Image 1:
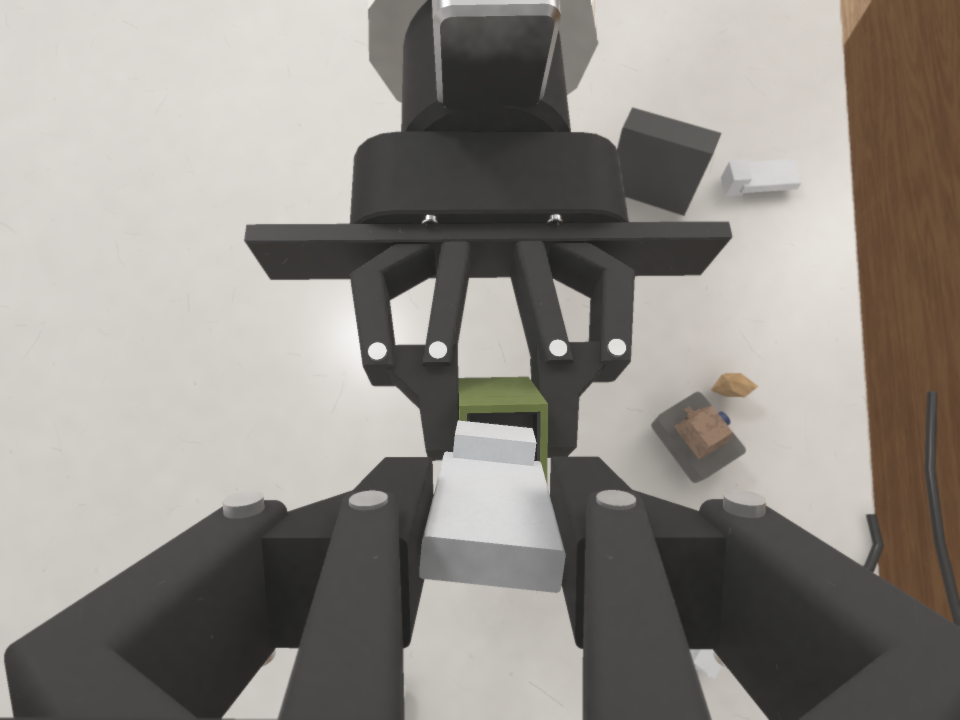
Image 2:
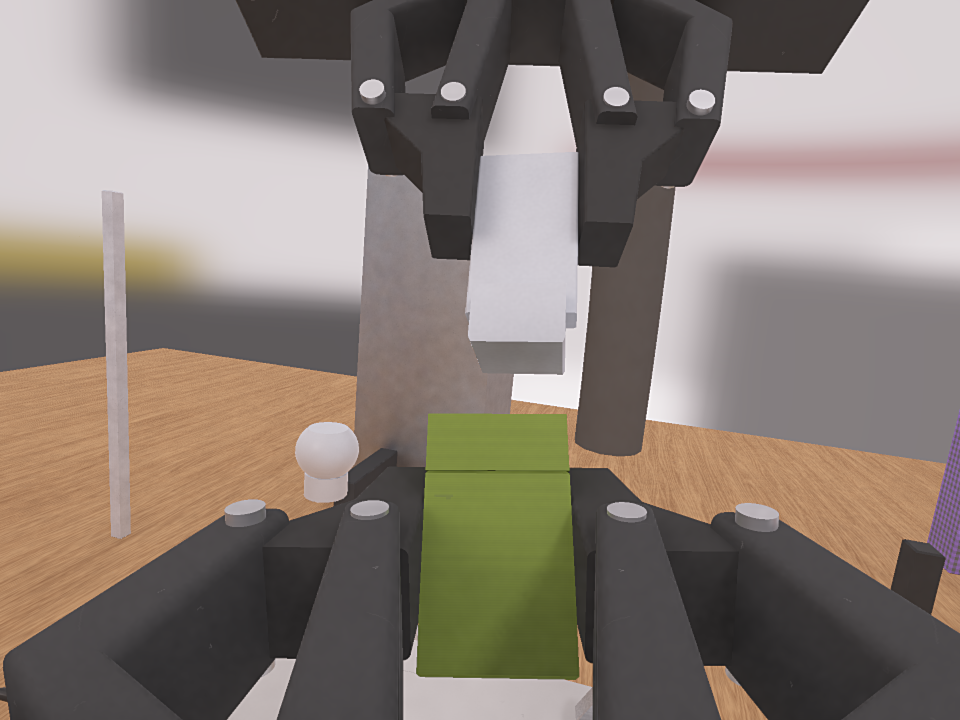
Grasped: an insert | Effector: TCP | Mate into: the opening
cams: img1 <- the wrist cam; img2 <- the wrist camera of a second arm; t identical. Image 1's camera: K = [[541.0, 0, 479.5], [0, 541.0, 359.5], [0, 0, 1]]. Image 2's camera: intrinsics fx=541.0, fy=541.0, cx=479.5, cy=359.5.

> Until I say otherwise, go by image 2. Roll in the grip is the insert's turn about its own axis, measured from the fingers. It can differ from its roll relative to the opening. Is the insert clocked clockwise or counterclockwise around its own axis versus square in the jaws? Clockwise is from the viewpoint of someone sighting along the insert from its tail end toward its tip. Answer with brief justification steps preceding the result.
Across its tip, its midline runs from (476, 358) to (562, 359)
Square in the fingers, that would run from (476, 356) to (562, 361)
So it's rolled about 6° clockwise
So: clockwise
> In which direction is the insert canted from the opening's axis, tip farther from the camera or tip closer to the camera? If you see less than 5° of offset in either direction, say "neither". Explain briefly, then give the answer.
Tip at (519, 358)
30 mm back along its center line: (526, 211)
If it were straight, that would be at (516, 211)
The difference has a component of 0.4 px farther from the camera
At about 3.29 px/mm, that's 0.4 / 3.29 = 0.1 mm
Its tail end leans asin(0.1 / 30) = 0° that way
So: neither
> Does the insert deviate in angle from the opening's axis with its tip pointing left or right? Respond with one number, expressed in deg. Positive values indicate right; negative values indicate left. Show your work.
Tip at (519, 358)
30 mm back along its center line: (526, 211)
If it were straight, that would be at (516, 211)
The difference has a component of 10.3 px right
At about 5.31 px/mm, that's 10.3 / 5.31 = 1.9 mm
Its tail end leans asin(1.9 / 30) = 4° that way, so its tip points left
So: -4
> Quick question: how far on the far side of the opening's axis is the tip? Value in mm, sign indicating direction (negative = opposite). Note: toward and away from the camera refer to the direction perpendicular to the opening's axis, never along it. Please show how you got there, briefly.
Image 2: tip at (519, 358), opening at (497, 430)
Image 1: tip at (491, 458), opening at (503, 447)
Let g be the gap along the axis, d the offset away from image 2's camera, and s the offset to the right in image 2
s ≈ 3.8 mm
In image 2 it looks 12.0 mm out along the axis: 0.97 g - 0.24 d + 0.01 s = 12.0
In image 1 it looks 1.4 mm out along the axis: 0.33 g + 0.91 d - 0.26 s = 1.4
Solving: g = 11.9 mm, d = -1.7 mm
So: -1.7
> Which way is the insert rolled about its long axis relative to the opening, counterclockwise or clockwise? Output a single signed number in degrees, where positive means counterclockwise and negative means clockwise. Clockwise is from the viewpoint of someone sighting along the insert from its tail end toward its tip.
-6
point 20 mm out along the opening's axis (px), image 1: (513, 480)
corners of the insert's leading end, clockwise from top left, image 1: (459, 421), (530, 428), (521, 495), (453, 488)
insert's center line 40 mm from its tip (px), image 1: (491, 560)
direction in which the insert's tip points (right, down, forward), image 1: [0.02, -0.16, 0.99]
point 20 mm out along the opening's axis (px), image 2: (497, 320)
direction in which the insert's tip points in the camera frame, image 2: [-0.08, 0.93, -0.37]
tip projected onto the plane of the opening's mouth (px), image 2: (520, 428)
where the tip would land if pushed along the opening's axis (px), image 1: (487, 441)
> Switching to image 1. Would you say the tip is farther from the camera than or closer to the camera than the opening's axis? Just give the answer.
closer
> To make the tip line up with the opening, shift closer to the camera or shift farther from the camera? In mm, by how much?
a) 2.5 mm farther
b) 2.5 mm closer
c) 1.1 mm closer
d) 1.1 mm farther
a
